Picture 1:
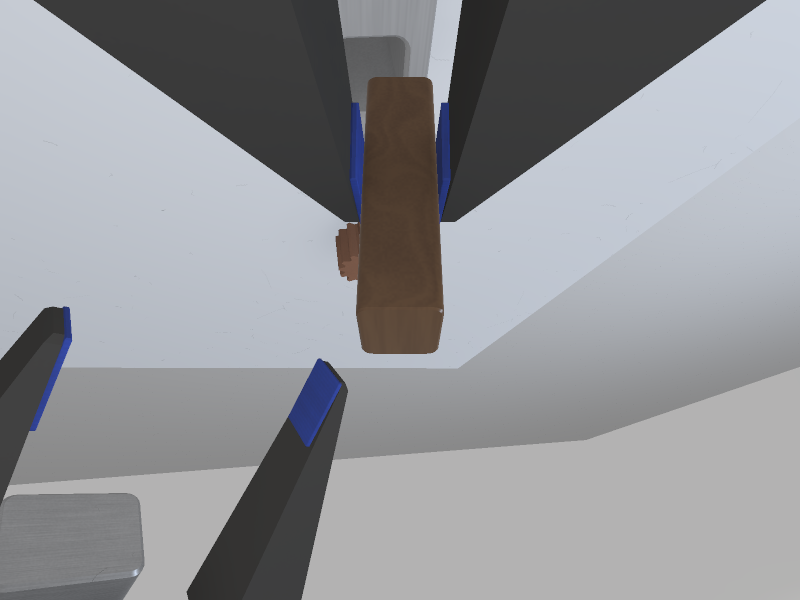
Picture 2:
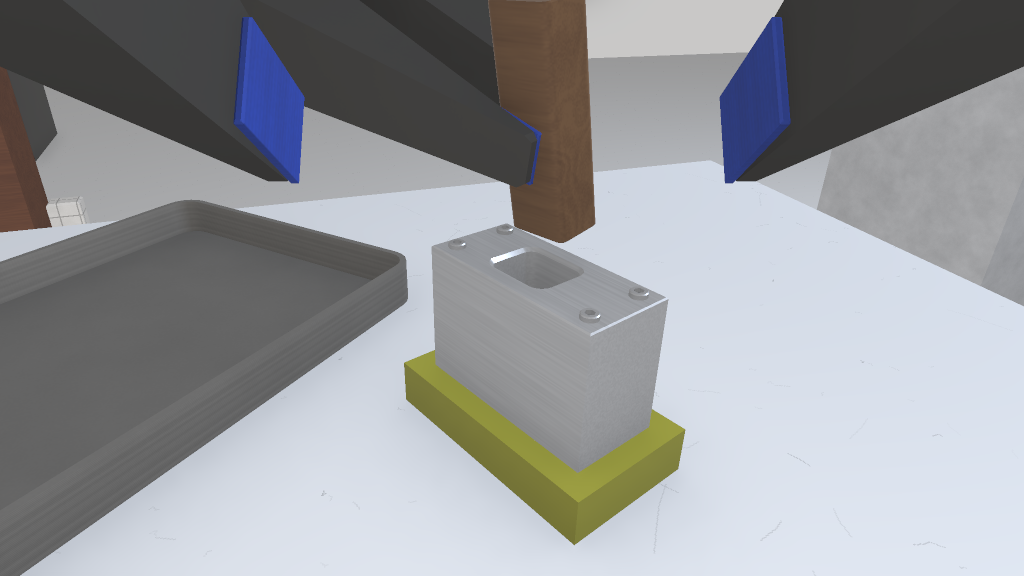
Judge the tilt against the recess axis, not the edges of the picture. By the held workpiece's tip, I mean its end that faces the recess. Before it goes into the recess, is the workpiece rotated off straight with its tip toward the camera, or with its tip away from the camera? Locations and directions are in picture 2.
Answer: It's rotated with its tip away from the camera.
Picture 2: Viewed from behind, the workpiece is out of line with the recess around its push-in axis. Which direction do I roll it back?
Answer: Clockwise
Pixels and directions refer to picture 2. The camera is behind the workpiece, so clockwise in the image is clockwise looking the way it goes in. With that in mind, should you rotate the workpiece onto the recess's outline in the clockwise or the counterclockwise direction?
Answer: Rotate it in the clockwise direction.
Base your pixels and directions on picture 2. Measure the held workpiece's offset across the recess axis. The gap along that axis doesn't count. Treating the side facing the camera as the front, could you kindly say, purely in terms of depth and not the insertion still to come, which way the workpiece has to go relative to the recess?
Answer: Toward the front
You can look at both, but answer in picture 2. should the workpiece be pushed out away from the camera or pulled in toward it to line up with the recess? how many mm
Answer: pulled in toward the camera, 3.9 mm
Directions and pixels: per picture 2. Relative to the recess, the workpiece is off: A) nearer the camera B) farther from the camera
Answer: B
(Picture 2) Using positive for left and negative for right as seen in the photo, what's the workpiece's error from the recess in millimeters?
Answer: -4.5 mm
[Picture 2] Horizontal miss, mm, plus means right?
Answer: 4.5 mm
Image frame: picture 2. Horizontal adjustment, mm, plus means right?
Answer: -4.5 mm
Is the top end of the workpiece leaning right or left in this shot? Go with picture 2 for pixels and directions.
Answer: Left.
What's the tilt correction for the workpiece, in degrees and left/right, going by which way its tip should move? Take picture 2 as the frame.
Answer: 7.2° left
